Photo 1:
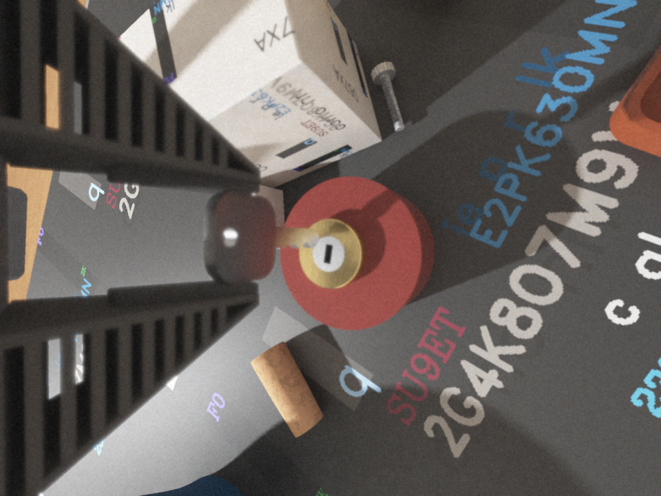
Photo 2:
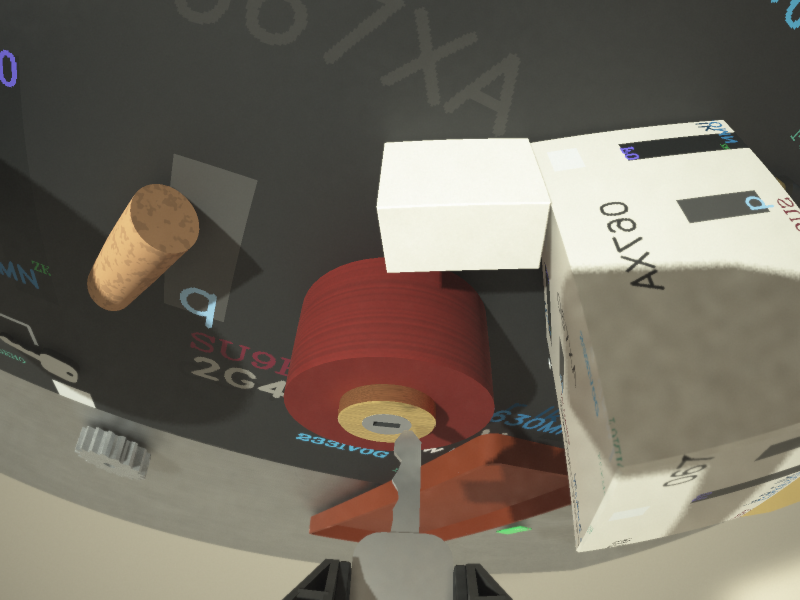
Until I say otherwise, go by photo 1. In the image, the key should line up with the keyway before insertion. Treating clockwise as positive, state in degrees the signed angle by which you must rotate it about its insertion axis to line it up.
+8°
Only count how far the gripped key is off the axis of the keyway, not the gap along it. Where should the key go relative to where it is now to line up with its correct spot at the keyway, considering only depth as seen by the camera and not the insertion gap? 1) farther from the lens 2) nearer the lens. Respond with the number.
2
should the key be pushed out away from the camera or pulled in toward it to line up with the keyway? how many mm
pulled in toward the camera, 3.0 mm
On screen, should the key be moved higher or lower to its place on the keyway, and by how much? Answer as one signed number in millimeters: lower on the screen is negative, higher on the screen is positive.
-5.5 mm
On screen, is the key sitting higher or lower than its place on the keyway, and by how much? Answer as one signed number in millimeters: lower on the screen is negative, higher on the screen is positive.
+5.5 mm
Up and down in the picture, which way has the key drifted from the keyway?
Up
